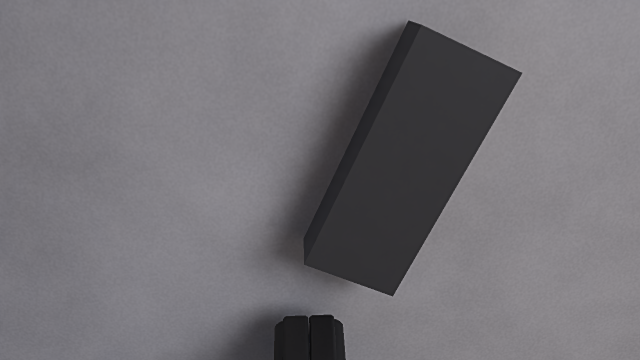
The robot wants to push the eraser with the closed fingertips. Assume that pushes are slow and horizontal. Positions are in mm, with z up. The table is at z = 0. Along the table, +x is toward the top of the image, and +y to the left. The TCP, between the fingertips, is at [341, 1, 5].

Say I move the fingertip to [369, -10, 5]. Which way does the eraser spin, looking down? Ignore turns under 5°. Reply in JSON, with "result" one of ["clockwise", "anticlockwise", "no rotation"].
{"result": "no rotation"}

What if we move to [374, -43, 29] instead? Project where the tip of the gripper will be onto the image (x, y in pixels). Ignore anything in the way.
[548, 269]

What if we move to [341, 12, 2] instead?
[266, 326]

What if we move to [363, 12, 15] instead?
[261, 283]
